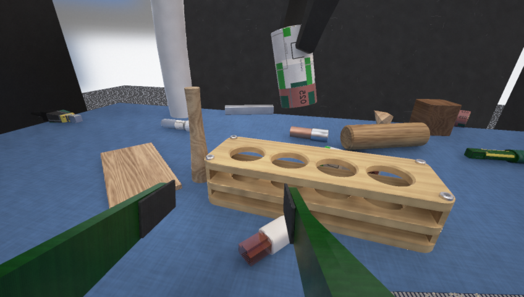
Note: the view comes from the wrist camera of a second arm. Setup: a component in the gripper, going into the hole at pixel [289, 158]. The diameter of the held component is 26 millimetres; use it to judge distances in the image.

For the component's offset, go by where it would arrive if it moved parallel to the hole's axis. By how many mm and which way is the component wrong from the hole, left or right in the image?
4 mm right
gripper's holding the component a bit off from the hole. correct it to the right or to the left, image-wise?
to the left
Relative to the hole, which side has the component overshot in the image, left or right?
Right
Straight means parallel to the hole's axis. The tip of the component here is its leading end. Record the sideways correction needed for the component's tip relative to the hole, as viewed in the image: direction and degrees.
Left, 11°
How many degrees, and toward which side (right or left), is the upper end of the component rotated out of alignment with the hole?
11° to the left
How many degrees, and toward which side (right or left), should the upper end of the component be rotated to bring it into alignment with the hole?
11° to the right
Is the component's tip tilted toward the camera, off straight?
Yes.
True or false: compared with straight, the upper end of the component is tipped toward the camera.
False
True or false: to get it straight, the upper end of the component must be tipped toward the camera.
True
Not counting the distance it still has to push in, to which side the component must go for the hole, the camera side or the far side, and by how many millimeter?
To the camera side, 18 mm.
